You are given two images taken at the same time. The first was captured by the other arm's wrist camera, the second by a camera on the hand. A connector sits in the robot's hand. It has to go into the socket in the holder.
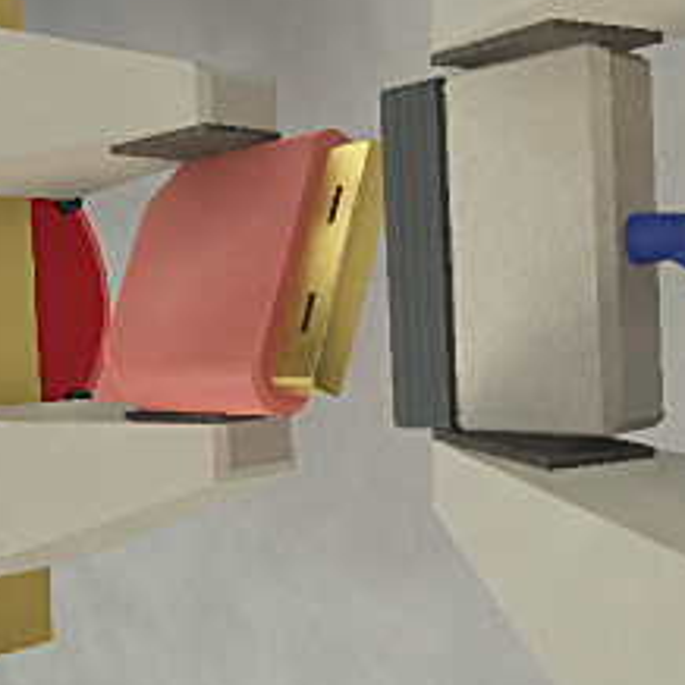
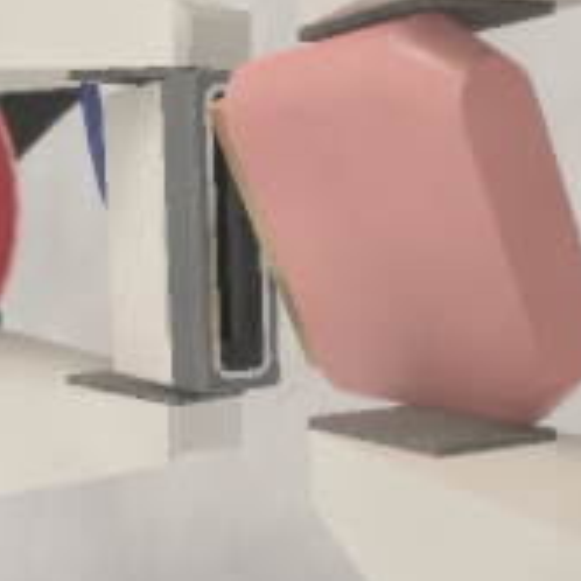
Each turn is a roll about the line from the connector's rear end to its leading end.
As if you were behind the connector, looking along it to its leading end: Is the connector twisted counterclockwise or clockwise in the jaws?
Counterclockwise
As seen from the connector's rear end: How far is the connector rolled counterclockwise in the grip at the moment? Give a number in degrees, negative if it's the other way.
23
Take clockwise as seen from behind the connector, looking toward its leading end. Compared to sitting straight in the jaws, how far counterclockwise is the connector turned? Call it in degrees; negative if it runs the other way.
23
